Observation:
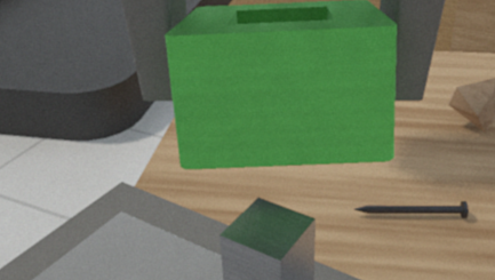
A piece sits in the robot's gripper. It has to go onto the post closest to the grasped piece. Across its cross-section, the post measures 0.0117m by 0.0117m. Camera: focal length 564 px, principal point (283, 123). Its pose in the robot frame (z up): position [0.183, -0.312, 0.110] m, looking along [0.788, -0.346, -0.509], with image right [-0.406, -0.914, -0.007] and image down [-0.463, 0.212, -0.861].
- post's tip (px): (268, 226)
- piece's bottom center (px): (286, 130)
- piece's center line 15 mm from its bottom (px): (282, 38)
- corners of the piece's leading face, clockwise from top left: (207, 107), (366, 100), (395, 162), (178, 171)
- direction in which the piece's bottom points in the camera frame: [0.05, 0.95, 0.32]
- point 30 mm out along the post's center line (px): (264, 63)
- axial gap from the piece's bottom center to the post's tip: 15.4 mm
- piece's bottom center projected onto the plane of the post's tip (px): (287, 205)
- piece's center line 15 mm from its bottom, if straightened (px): (286, 44)

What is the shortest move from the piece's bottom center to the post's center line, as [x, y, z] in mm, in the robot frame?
[-3.9, 5.2, 0.0]

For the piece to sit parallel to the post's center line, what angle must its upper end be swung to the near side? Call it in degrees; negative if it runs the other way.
12

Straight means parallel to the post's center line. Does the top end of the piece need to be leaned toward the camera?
Yes

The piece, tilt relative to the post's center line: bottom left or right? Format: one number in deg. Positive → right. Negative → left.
2

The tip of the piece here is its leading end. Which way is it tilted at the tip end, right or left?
right

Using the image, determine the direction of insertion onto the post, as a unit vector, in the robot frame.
[0.00, 0.00, -1.00]

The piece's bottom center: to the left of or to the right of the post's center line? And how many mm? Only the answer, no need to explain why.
right, 3.2 mm

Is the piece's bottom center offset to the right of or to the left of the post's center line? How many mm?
right, 3.2 mm

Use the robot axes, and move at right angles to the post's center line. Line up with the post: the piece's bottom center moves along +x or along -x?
-x

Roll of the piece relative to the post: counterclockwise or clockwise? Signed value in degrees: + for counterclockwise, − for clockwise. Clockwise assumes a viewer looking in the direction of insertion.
31

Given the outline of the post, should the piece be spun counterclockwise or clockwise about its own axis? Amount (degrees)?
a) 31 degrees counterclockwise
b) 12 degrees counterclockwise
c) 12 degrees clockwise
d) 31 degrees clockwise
d

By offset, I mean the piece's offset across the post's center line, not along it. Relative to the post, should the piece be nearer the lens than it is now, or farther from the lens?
Nearer

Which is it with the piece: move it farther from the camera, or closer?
Move it closer to the camera, 5.6 mm.
